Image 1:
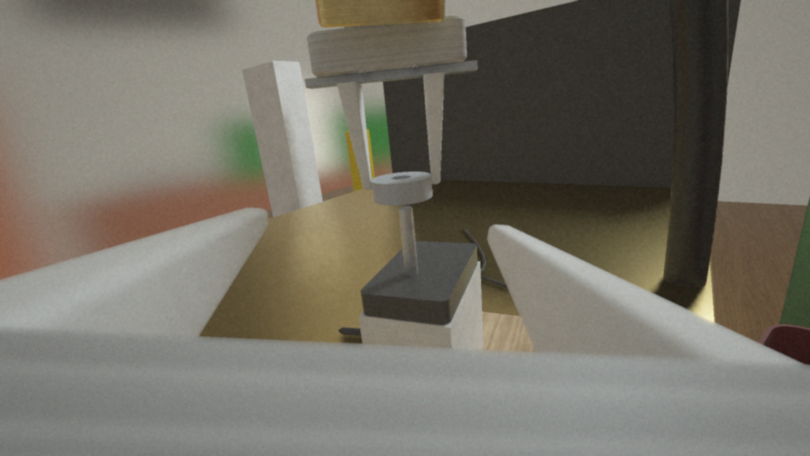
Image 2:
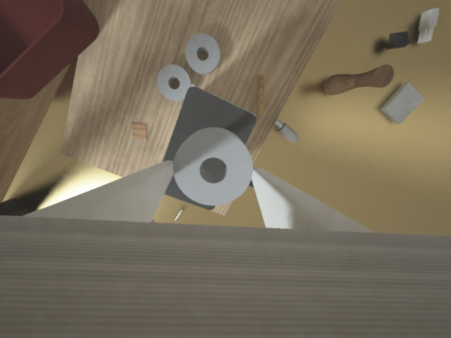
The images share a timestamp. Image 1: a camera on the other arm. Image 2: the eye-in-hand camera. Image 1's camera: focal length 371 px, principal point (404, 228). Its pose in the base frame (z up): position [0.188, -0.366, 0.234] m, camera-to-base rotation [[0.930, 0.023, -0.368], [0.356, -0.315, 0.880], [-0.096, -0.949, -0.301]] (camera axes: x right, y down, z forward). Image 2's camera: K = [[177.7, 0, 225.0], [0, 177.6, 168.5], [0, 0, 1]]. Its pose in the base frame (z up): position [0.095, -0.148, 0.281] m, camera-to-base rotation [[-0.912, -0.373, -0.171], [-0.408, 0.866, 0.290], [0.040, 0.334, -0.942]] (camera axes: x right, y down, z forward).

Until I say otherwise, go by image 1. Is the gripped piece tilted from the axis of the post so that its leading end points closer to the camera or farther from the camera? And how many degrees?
0°
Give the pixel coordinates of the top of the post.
(405, 208)
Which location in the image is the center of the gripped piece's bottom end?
(402, 197)
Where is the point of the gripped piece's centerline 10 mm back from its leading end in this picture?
(401, 184)
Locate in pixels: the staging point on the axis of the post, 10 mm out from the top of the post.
(403, 195)
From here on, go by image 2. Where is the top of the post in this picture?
(212, 158)
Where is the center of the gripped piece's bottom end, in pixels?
(214, 162)
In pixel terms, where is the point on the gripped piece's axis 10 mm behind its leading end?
(213, 167)
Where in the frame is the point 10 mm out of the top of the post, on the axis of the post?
(212, 163)
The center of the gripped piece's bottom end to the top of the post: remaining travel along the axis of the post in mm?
8 mm
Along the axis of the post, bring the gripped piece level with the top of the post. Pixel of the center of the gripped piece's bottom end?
(214, 159)
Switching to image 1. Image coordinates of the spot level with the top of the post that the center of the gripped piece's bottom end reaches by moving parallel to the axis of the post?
(403, 208)
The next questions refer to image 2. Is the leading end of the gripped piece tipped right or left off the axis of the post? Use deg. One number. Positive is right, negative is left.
0
